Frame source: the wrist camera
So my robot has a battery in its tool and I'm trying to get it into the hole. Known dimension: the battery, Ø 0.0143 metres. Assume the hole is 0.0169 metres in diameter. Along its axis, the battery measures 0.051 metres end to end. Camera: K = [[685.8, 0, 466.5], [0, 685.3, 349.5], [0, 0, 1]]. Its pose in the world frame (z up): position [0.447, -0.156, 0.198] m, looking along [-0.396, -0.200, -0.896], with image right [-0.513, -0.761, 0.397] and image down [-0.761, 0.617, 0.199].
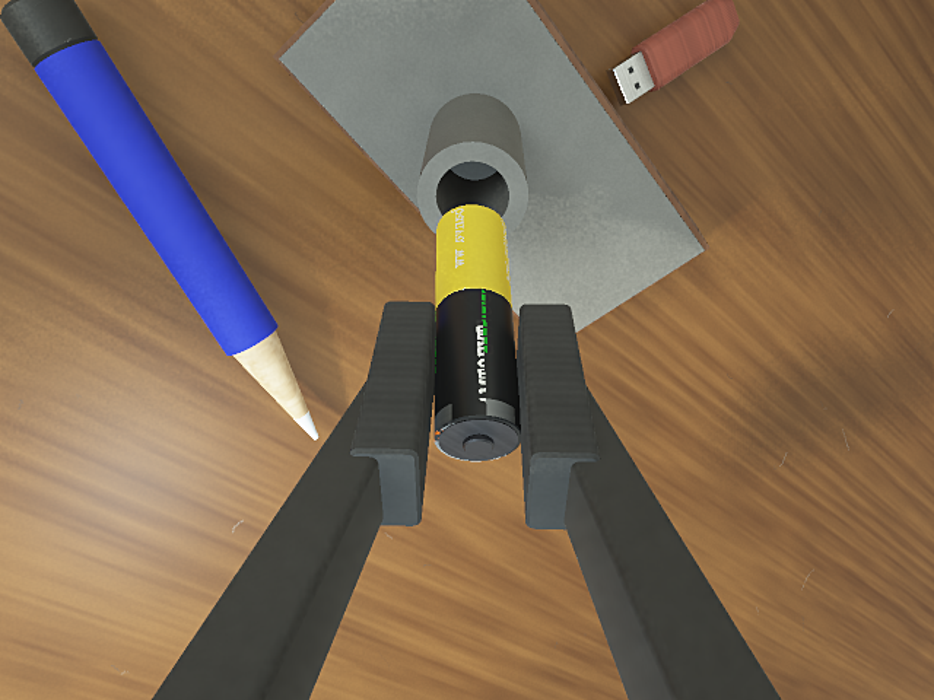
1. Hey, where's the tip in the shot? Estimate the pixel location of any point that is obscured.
(471, 230)
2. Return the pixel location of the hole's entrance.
(472, 197)
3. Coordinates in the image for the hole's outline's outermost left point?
(436, 195)
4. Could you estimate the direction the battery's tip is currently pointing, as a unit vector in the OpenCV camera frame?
[-0.02, -0.79, 0.62]
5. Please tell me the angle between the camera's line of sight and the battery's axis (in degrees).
42 degrees
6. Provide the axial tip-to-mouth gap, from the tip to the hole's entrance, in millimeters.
19.5 mm
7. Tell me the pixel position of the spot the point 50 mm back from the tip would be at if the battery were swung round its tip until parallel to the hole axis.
(465, 377)
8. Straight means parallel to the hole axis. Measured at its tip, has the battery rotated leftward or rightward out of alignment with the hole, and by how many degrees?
Leftward, 3°
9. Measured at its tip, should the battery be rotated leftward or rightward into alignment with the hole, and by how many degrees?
Rightward, 3°
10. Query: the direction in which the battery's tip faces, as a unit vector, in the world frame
[0.36, -0.59, -0.72]
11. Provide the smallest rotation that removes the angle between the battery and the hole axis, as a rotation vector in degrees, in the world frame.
[7, 14, -8]
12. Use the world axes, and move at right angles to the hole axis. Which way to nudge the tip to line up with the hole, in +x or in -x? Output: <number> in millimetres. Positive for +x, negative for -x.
-0.6
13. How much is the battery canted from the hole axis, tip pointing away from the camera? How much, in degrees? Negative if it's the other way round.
-17
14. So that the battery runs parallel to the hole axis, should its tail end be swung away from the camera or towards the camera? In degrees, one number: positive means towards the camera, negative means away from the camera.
17
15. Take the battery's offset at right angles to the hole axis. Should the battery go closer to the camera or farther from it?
Farther
